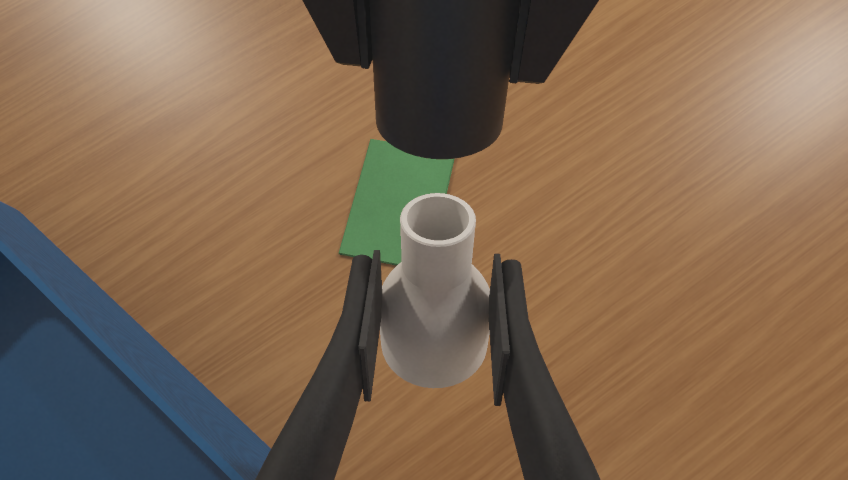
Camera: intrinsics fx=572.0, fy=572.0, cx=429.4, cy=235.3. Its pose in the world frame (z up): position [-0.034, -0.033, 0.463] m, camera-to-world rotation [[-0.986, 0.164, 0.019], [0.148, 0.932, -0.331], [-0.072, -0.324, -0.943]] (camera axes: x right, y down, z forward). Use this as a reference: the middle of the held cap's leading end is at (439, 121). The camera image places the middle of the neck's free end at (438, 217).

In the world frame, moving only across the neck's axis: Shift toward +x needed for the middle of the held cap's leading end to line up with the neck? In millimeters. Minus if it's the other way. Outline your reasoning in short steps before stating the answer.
Move to the right ≈ 0.3 mm, along [-0.98, 0.18, -0.07]
Move further from the camera ≈ 3.7 mm, along [-0.13, -0.90, -0.42]
x: 0.3 × -0.98 + 3.7 × -0.13 = -0.8 mm
Answer: -0.8

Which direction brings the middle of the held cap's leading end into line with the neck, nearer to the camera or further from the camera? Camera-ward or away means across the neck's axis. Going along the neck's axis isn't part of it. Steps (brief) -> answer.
Leading end at (439, 121), neck at (438, 217)
Gap along the axis ≈ 26.5 mm
Pushed straight on, it lands at (436, 230)
Its miss has a component of 13.0 px nearer to the camera
Scale that way ≈ 3.49 px/mm
Offset = 13.0 / 3.49 = 3.7 mm
Answer: Further

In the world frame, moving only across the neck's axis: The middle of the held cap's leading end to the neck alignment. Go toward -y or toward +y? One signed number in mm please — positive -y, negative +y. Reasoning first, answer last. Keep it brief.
Move to the right ≈ 0.3 mm, along [-0.98, 0.18, -0.07]
Move further from the camera ≈ 3.7 mm, along [-0.13, -0.90, -0.42]
y: 0.3 × 0.18 + 3.7 × -0.9 = -3.3 mm
Answer: 3.3

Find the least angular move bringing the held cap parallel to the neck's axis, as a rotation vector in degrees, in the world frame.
[-1, 1, 0]

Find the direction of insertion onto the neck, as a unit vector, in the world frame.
[0.14, 0.40, -0.91]

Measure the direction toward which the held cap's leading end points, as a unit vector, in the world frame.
[0.15, 0.41, -0.90]

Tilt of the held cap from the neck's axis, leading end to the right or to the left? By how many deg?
Left, 1°
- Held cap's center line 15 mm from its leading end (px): (442, 36)
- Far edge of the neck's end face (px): (438, 192)
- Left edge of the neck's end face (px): (400, 216)
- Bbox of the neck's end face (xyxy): [400, 192, 475, 245]
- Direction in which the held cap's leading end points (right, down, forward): [-0.02, 0.69, 0.72]
